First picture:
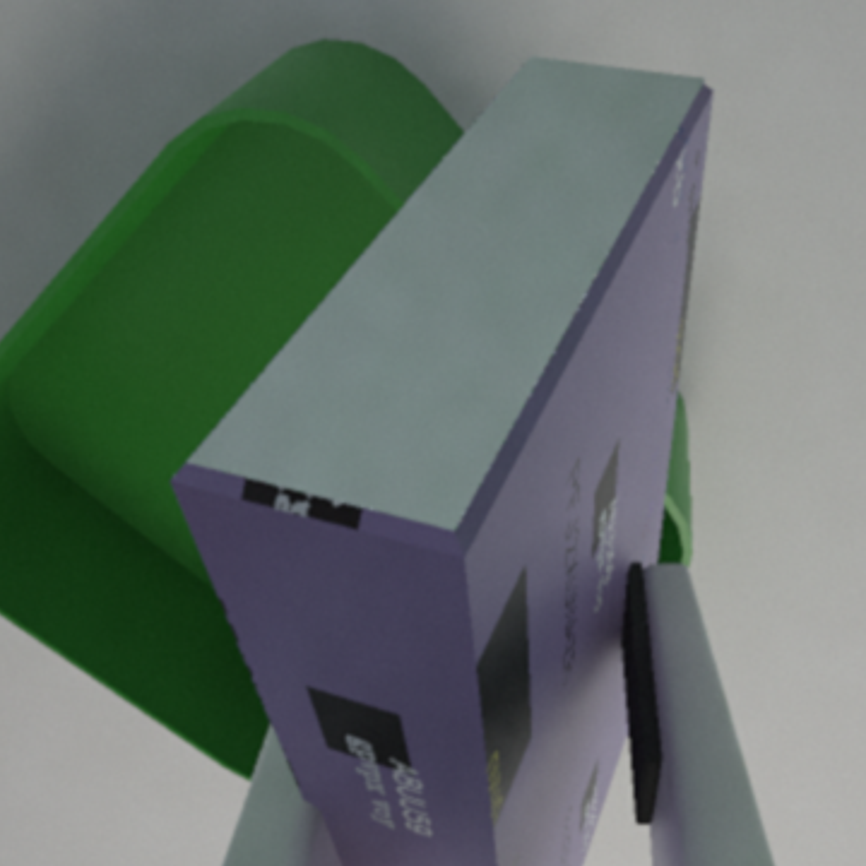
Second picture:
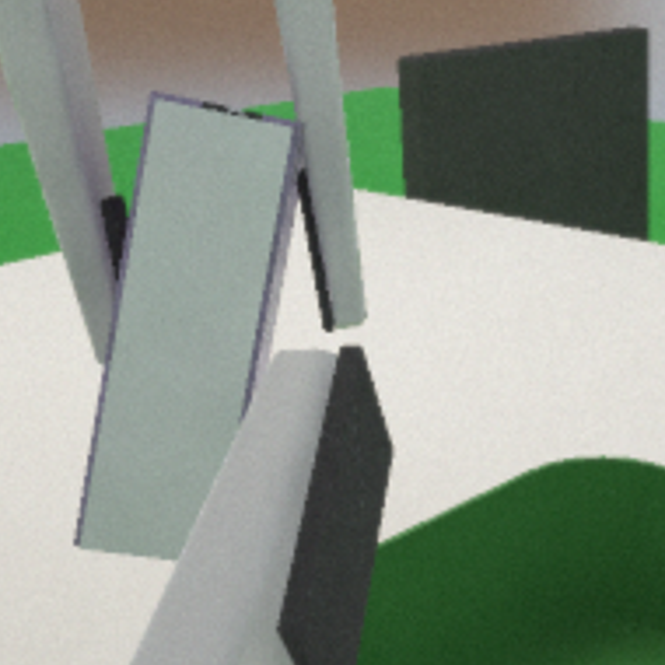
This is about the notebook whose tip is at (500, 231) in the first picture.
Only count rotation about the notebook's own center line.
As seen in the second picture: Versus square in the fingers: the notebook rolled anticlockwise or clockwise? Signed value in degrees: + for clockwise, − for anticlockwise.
20
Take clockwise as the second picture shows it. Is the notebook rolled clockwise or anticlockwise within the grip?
Clockwise
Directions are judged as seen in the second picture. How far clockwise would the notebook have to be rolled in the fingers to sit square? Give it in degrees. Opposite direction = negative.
-20
